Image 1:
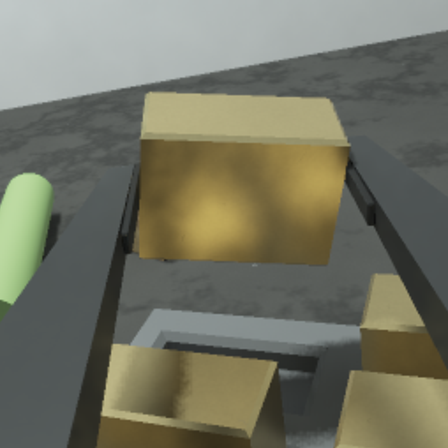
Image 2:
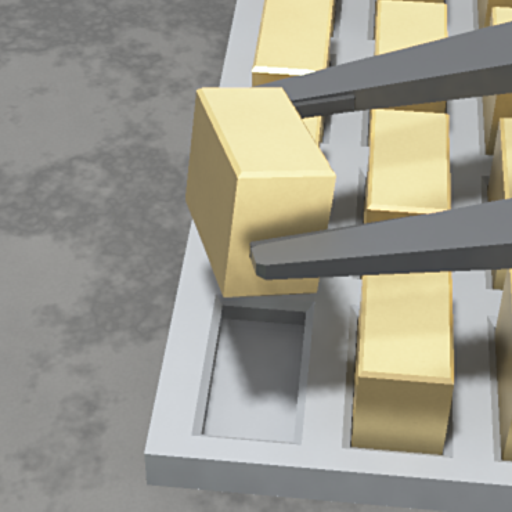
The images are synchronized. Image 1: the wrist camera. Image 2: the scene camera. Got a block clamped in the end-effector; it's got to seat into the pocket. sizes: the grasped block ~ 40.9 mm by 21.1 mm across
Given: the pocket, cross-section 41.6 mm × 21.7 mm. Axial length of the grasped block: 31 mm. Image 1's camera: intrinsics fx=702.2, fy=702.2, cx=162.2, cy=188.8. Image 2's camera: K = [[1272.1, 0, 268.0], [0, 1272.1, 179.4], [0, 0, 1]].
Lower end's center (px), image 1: (230, 236)
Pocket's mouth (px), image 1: (227, 368)
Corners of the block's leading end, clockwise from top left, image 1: (147, 210), (309, 216), (322, 265), (143, 258)
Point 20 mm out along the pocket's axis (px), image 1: (217, 299)
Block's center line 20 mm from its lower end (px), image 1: (237, 160)
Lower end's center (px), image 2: (247, 247)
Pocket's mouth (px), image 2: (256, 365)
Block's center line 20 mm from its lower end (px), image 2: (257, 171)
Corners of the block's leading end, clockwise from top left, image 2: (189, 205), (266, 202), (310, 293), (226, 297)
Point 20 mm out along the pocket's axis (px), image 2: (256, 309)
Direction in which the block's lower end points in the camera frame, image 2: [-0.12, 0.87, 0.48]
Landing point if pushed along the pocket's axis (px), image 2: (246, 350)
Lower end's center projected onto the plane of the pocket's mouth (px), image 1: (246, 363)
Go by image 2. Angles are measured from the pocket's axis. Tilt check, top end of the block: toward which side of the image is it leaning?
Right
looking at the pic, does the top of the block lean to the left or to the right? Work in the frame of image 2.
right
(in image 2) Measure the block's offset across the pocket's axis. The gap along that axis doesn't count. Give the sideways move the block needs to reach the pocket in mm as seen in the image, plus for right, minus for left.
+2.3 mm
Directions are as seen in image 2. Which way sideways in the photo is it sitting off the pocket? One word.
left
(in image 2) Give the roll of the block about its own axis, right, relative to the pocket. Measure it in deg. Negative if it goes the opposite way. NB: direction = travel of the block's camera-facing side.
19
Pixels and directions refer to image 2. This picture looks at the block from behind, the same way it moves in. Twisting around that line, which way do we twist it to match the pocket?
Clockwise.
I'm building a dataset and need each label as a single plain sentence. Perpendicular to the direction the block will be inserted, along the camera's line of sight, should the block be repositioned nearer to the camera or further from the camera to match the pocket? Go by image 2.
It should be repositioned nearer to the camera.
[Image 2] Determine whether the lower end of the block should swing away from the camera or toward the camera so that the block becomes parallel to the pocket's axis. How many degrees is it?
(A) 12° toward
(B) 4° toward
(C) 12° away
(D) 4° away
C
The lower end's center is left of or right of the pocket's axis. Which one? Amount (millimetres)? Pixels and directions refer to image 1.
5.0 mm right
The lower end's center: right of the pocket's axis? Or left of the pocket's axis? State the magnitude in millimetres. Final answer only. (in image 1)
5.0 mm right
